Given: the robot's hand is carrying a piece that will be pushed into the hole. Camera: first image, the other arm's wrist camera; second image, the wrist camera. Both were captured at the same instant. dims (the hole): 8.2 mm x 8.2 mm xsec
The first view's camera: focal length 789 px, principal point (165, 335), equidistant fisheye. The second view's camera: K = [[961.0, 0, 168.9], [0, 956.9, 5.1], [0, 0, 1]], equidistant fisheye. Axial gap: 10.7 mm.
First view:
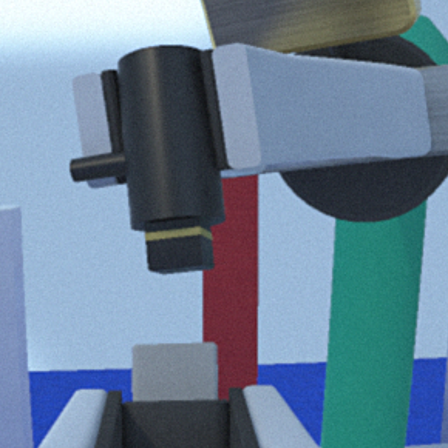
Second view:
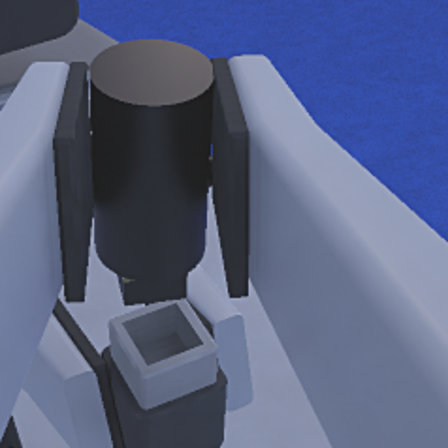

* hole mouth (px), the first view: (174, 346)
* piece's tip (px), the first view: (182, 270)
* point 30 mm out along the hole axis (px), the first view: (169, 141)
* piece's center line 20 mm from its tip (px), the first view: (169, 133)
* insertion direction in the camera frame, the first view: [0.02, 1.00, -0.08]
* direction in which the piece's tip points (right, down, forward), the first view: [0.09, 1.00, -0.01]
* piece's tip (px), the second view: (149, 282)
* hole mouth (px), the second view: (162, 333)
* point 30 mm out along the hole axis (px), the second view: (159, 168)
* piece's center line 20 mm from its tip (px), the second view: (150, 154)
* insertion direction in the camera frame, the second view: [0.01, 0.85, 0.53]
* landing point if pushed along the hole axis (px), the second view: (151, 334)
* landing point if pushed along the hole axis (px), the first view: (184, 345)
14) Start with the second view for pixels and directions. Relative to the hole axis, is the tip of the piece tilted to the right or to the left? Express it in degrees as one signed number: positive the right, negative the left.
-2
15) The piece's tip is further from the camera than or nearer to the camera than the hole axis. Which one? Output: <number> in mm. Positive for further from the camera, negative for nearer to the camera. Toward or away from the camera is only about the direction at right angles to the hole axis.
0
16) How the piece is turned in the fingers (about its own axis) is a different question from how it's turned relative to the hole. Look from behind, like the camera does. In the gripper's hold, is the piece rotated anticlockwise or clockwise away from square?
It's rotated anticlockwise by 9 degrees.
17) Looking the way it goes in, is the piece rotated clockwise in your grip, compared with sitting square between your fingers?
No
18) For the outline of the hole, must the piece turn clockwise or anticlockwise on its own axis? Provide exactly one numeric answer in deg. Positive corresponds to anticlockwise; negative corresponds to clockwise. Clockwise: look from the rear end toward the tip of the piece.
15
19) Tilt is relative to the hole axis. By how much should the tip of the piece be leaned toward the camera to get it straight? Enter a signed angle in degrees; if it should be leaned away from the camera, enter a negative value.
-5°
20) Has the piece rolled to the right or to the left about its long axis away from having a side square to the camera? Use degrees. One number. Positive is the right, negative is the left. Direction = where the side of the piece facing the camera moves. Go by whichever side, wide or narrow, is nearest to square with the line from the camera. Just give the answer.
11
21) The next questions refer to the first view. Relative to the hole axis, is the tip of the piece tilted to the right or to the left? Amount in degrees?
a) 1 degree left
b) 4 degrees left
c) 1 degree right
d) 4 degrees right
d
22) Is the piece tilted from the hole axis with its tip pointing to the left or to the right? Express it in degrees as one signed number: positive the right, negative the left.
4
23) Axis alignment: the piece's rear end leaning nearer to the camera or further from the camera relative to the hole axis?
nearer
